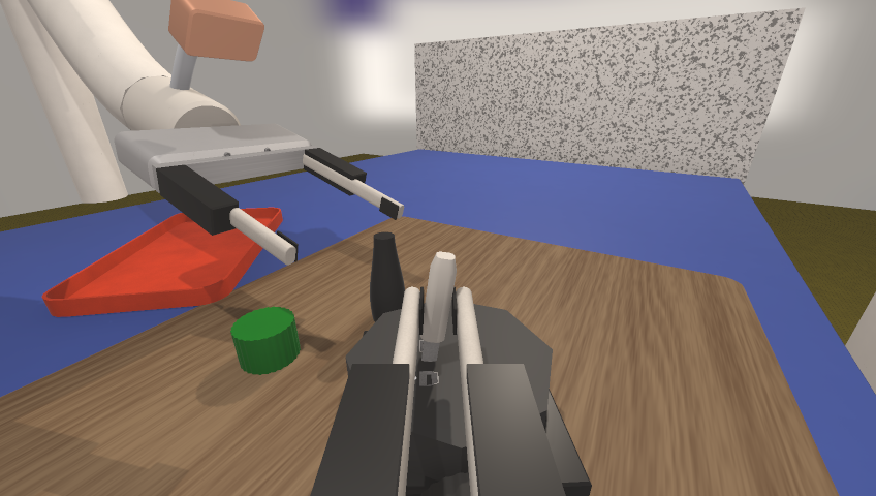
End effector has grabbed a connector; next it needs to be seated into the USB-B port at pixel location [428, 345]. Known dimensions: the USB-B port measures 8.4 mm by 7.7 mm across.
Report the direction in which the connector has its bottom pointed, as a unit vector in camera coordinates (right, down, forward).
[-0.14, 0.91, 0.38]

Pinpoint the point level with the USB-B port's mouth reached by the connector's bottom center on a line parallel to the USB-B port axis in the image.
[429, 359]

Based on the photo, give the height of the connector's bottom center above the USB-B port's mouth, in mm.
1.9 mm

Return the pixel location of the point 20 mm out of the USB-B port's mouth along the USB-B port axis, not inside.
[427, 312]

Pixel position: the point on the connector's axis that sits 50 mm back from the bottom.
[444, 263]

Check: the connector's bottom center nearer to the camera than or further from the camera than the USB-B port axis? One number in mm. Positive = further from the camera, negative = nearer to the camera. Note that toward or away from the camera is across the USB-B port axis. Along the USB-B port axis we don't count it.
-10.3

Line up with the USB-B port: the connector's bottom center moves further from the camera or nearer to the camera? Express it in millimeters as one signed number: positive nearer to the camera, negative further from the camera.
-10.3
